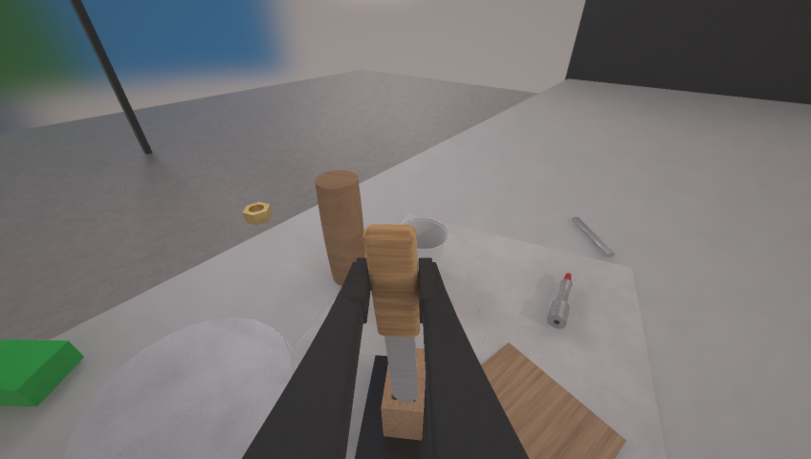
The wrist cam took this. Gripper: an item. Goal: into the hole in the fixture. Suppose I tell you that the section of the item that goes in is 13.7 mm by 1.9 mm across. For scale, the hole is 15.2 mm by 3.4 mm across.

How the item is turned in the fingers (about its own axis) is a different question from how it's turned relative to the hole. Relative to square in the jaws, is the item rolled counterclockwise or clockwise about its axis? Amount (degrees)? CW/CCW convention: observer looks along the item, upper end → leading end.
6° clockwise
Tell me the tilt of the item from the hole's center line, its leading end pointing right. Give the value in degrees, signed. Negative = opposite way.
3
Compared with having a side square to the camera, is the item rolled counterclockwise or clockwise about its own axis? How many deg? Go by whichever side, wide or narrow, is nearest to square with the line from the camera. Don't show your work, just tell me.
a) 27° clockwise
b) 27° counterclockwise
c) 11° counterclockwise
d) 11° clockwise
d
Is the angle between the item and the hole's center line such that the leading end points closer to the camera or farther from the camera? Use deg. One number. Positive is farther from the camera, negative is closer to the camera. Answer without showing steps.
-1
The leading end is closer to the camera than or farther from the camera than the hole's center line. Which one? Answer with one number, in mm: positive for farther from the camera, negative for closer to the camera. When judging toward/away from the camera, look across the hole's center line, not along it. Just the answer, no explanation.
-12
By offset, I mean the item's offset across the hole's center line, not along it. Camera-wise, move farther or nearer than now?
Farther
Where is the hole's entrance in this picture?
[403, 397]
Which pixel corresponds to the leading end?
[406, 402]
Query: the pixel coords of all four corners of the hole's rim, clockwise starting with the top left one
[391, 393], [415, 396], [415, 401], [390, 399]
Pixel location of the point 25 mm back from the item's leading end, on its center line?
[403, 376]
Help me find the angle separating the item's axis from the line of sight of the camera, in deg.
28
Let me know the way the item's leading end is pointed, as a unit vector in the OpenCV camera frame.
[0.05, 0.83, 0.55]
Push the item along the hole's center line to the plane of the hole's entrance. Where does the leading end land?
[406, 418]
